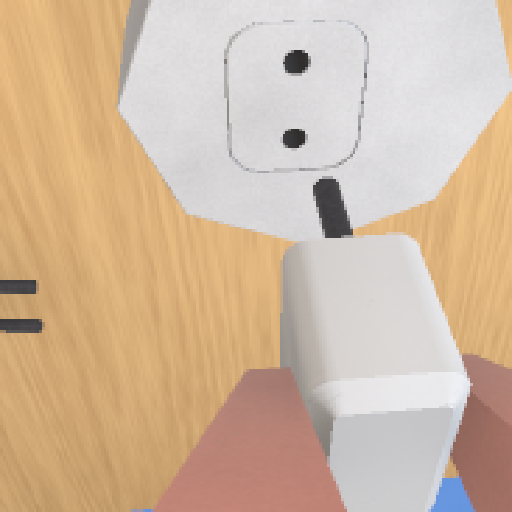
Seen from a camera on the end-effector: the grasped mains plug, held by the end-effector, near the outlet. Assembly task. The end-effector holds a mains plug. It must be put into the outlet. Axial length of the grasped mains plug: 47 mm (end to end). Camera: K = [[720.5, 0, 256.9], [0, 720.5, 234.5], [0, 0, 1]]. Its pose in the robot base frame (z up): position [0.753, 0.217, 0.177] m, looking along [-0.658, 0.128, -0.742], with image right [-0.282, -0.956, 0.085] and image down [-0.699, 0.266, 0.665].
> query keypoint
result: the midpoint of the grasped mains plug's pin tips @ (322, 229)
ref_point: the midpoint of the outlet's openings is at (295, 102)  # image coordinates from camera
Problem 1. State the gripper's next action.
It's lined up and straight, so slide it straight in.
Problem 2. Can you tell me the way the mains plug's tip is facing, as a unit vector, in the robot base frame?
[0.00, 0.00, -1.00]
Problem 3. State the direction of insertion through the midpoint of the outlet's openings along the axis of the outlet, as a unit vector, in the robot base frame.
[0.00, 0.00, -1.00]
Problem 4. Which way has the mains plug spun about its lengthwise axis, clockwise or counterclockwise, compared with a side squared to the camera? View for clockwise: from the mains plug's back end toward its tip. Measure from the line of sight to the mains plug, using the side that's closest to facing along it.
clockwise
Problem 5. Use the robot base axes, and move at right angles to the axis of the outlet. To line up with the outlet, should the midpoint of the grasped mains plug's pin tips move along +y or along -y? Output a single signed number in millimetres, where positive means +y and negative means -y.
-0.5
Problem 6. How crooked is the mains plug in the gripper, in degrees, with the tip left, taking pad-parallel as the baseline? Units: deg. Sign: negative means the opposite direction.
0
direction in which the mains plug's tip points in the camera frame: [-0.09, -0.66, 0.74]
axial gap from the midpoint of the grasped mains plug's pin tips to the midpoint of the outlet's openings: 42.1 mm
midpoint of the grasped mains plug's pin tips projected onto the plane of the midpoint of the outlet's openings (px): (292, 101)
